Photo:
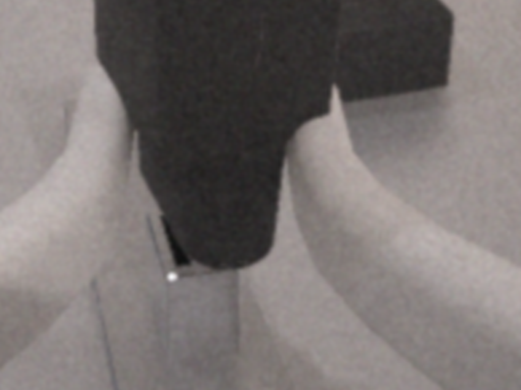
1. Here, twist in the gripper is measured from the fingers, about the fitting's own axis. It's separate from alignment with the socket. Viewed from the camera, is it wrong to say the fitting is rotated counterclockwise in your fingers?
No

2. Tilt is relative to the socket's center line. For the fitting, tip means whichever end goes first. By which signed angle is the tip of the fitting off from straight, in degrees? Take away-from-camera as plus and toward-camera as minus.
+7°

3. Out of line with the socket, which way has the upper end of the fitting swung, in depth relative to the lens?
Toward the lens

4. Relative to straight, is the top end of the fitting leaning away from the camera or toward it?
It leans 7 degrees toward the camera.

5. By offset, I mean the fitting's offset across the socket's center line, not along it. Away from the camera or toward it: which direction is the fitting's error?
Toward the camera.

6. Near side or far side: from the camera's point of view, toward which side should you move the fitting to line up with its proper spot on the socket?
Far side

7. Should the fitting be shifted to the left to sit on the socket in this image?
Yes

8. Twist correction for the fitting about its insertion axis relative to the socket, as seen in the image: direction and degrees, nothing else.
clockwise 10°
